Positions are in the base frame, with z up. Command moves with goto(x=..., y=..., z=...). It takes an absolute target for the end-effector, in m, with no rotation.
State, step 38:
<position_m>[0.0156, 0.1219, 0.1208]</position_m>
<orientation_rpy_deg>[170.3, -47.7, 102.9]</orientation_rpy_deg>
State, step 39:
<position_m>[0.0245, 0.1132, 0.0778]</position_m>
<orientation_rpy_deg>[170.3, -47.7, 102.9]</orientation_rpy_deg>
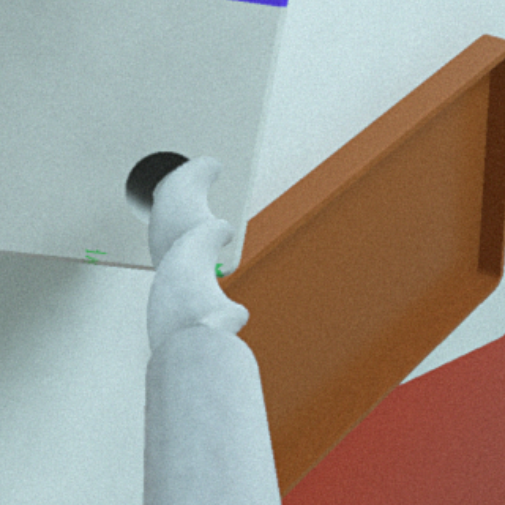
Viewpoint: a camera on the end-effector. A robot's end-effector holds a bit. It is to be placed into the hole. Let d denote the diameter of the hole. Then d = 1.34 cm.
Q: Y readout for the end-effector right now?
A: 0.1132
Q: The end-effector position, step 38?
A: [0.0156, 0.1219, 0.1208]
